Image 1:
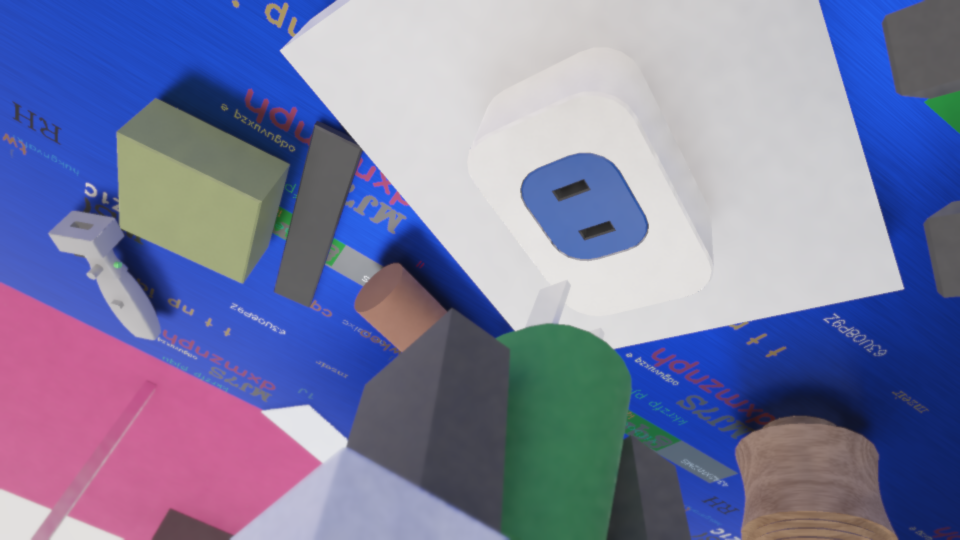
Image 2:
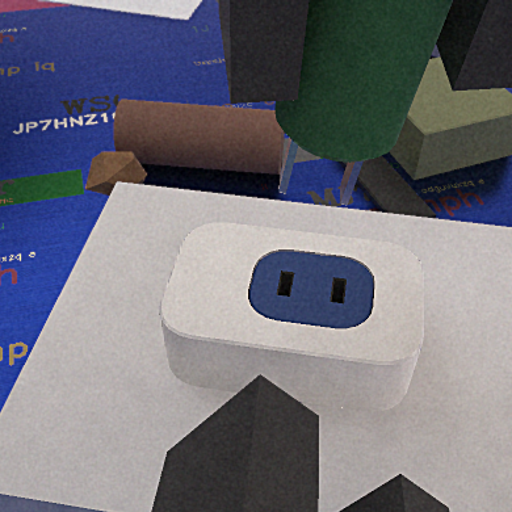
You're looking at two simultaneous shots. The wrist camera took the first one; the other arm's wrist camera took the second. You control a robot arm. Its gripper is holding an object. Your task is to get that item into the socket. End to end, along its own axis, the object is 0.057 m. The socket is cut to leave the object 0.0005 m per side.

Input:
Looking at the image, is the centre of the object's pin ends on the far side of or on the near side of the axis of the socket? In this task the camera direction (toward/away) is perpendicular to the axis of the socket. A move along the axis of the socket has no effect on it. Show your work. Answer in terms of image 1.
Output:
Image 1: tip at (572, 310), socket at (584, 211)
Image 2: tip at (313, 190), socket at (311, 286)
Let g be the gap along the axis, d the offset away from image 1's camera, and s the offset to the right in image 1
s ≈ 1.0 mm
In image 1 it looks 19.4 mm out along the axis: 0.64 g + 0.77 d = 19.4
In image 2 it looks -1.8 mm across the axis (right is positive): -0.81 d - 0.59 s = -1.8
Solving: g = 28.5 mm, d = 1.5 mm
=> far side
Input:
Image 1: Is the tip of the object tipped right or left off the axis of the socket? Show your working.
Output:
Tip at (572, 310)
30 mm back along its center line: (535, 429)
If it were straight, that would be at (550, 447)
The difference has a component of 18.1 px left
At about 6.31 px/mm, that's 18.1 / 6.31 = 2.9 mm
Its tail end leans asin(2.9 / 30) = 6° that way, so its tip points right
=> right
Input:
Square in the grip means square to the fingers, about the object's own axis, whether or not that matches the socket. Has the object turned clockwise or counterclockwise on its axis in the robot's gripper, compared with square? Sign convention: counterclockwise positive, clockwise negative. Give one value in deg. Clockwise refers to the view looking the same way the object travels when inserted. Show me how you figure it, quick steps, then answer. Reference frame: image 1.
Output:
Across its tip, its midline runs from (559, 314) to (586, 305)
Square in the fingers, that would run from (561, 316) to (584, 303)
So it's rolled about 12° clockwise
=> -12
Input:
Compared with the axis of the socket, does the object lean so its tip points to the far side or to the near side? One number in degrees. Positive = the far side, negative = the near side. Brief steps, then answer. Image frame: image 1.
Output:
If it were straight, the object would be seen about 49° from end-on
It's seen about 42° from end-on
Its tail end leans 49 - 42 = 7° to the near side, so its tip points to the far side
=> +7
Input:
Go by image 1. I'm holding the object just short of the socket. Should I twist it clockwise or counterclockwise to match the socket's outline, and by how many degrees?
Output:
Clockwise, 5 degrees.
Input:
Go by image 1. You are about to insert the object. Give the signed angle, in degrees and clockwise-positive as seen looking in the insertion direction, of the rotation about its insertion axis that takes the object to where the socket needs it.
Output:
+5°
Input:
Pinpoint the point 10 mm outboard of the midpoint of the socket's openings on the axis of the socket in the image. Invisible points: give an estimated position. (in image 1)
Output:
(579, 240)
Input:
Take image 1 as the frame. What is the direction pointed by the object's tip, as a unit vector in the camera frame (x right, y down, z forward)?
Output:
[0.31, -0.58, 0.75]
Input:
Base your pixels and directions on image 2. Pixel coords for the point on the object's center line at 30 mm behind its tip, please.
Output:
(354, 52)
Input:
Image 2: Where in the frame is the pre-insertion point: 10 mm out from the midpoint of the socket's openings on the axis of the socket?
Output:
(315, 256)
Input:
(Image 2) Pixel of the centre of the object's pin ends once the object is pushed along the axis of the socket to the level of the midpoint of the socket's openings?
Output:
(304, 285)
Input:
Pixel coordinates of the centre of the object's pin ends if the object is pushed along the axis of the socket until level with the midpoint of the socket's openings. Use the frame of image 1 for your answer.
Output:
(587, 216)
